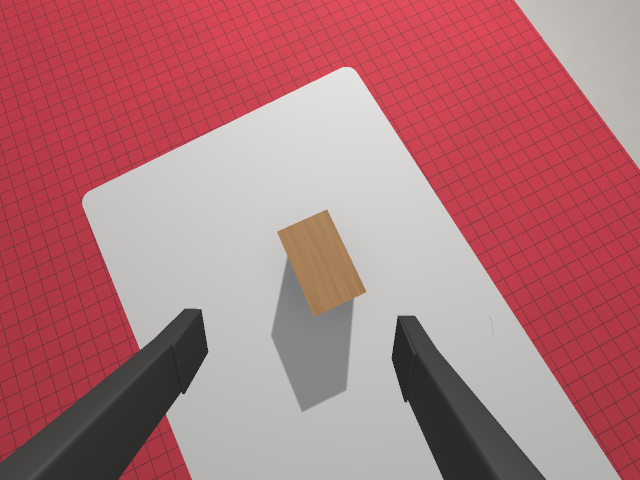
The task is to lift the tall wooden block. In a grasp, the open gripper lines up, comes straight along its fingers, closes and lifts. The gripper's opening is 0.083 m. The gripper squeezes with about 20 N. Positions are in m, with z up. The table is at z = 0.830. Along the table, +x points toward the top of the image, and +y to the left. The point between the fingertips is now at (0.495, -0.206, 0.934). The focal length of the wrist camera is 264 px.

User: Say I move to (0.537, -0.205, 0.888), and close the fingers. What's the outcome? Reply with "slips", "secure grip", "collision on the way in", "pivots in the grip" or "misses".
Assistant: secure grip

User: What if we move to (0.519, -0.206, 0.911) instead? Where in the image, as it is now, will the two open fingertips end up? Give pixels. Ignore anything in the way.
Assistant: (226, 278) and (381, 283)

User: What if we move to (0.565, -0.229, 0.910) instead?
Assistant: (270, 196) and (416, 200)

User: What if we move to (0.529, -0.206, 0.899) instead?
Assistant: (235, 261) and (375, 265)

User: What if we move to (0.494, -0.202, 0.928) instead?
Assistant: (201, 331) and (381, 337)
